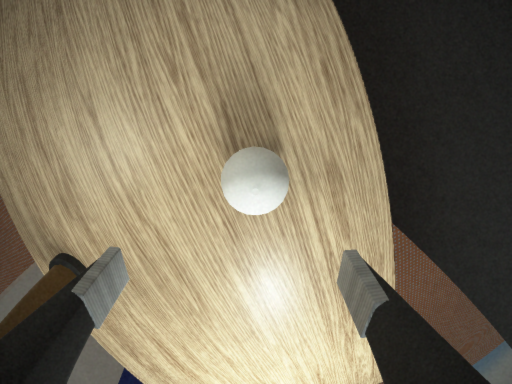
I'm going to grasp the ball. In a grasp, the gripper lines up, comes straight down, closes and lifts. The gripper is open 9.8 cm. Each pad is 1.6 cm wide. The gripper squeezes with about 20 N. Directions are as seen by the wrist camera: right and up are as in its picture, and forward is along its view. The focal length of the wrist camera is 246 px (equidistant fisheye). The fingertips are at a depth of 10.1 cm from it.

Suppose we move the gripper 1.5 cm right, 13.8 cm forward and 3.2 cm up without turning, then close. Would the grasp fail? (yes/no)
no

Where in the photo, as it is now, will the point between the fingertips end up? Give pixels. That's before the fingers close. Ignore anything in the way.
[259, 193]
